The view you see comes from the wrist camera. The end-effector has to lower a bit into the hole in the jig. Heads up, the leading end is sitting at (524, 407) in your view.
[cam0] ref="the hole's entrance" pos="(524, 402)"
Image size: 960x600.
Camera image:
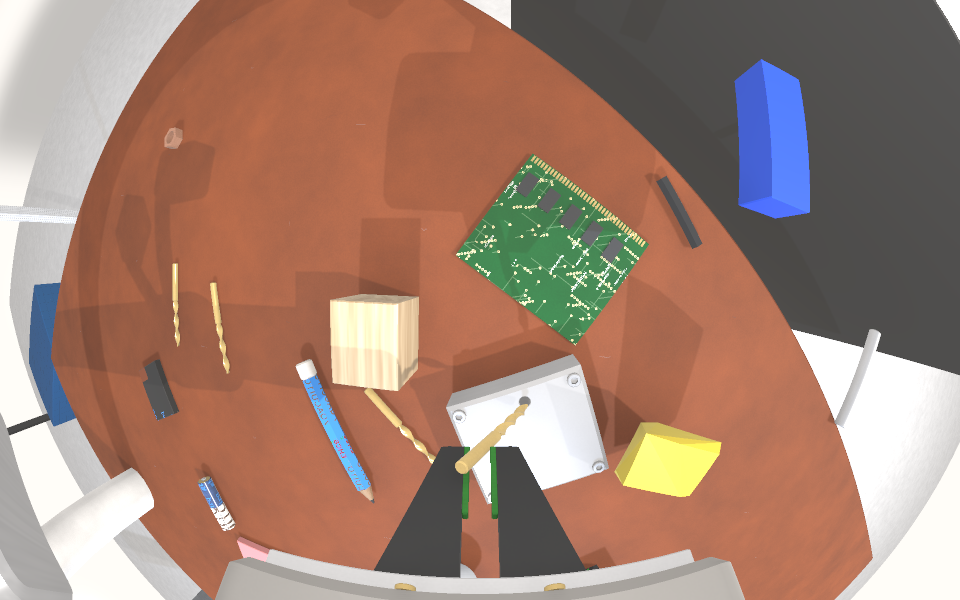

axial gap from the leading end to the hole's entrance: 4.6 mm
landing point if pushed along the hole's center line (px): (524, 404)
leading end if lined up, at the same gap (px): (525, 405)

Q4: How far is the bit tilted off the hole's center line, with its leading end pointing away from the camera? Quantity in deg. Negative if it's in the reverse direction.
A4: 6

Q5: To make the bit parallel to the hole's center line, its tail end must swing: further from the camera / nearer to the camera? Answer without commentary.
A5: further

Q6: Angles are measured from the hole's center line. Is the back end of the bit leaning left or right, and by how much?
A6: Left, 20°

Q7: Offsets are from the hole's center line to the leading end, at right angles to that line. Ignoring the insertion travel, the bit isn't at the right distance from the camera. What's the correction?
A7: Bring it closer to the camera.

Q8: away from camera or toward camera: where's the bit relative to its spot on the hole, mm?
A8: away from camera, 1.0 mm
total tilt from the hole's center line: 21°
